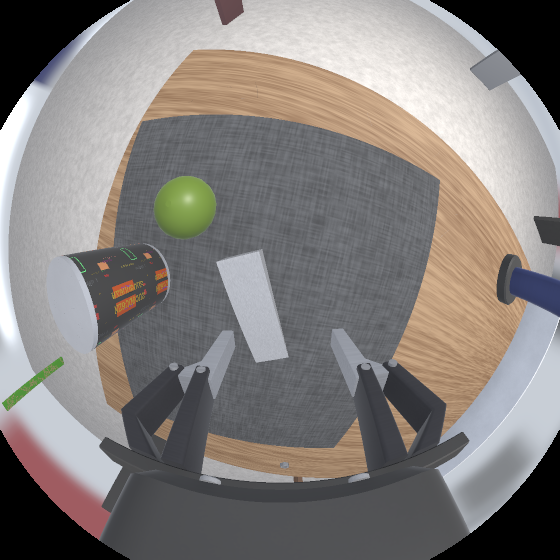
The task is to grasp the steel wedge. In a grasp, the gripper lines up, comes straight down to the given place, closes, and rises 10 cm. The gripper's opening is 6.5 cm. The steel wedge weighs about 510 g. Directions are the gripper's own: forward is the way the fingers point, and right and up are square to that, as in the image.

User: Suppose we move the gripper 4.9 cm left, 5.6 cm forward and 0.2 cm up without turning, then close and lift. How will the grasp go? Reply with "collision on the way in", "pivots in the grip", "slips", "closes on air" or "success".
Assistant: collision on the way in
